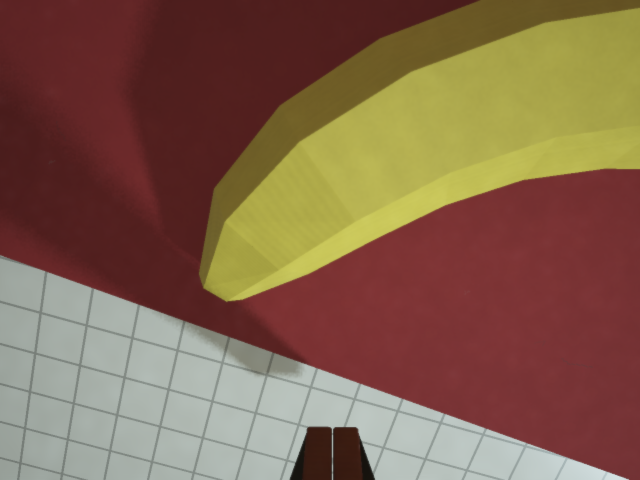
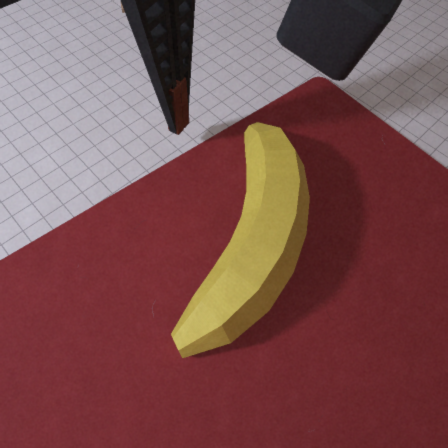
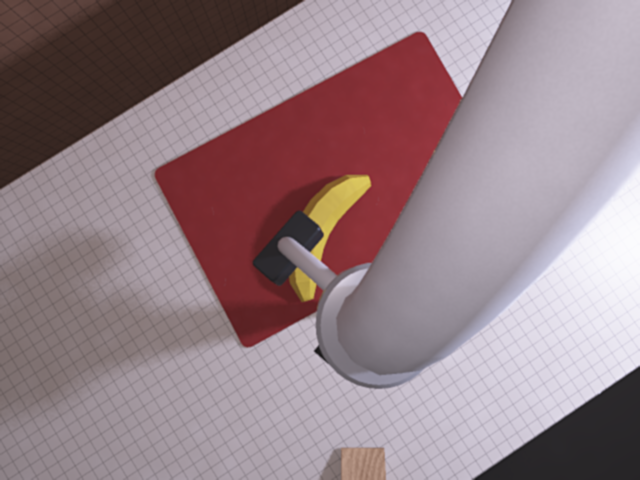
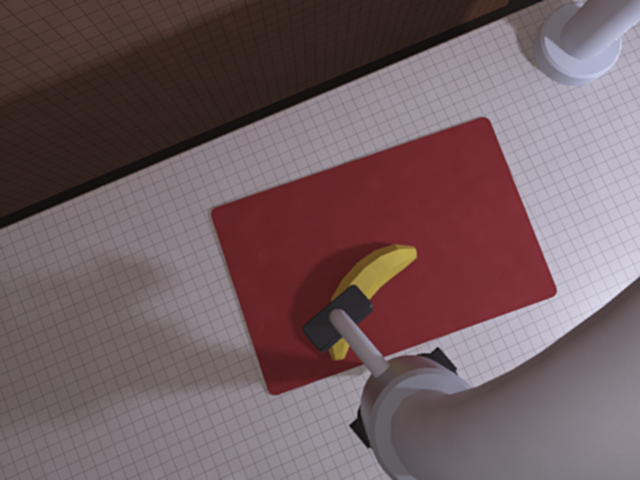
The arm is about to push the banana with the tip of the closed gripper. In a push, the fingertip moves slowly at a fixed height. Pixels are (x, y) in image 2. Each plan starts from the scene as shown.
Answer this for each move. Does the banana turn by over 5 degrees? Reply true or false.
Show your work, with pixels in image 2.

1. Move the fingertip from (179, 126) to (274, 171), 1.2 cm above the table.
Center of mass: (261, 222)
Looking along the push, its line passes 3.6 cm left of the center of mass.
Pushing on the left turns it clockwise.
Answer: true

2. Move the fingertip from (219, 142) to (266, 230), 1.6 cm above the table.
Center of mass: (261, 222)
The line of the push goes through the center of mass.
The fingertip meets that side 63° from head-on, so it slides along it, and the force ends up left of the center of mass.
That turns it clockwise.
Answer: true
